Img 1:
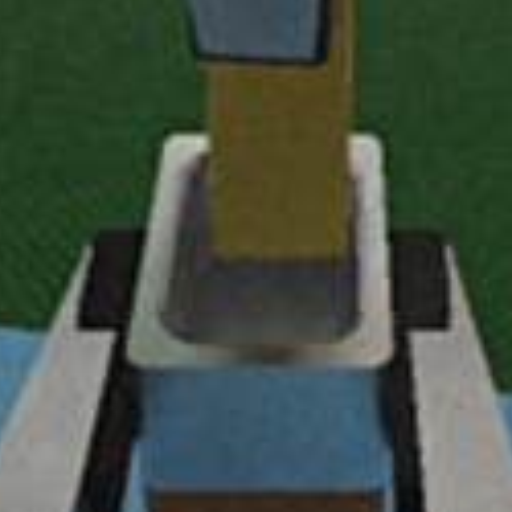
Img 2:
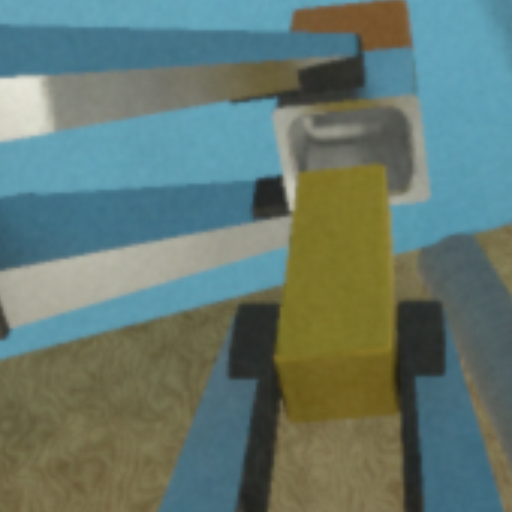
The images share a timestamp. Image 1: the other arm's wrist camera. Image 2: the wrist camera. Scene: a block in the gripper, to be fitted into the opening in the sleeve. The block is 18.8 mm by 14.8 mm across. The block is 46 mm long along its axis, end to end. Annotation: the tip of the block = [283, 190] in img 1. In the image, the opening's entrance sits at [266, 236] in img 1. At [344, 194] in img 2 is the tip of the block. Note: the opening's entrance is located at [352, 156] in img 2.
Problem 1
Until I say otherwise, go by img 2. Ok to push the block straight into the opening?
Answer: Yes. It's lined up and straight, so push it straight in.
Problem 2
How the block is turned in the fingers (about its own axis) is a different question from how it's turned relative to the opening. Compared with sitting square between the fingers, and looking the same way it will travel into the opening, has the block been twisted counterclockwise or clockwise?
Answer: counterclockwise
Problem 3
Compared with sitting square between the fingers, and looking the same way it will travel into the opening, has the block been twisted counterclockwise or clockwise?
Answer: counterclockwise
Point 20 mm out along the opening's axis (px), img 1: [262, 109]
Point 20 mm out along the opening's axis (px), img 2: [351, 218]
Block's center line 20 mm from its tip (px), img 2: [342, 265]
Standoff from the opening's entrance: 10 mm
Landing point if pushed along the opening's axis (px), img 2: [345, 165]
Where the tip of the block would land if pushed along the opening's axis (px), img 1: [285, 249]
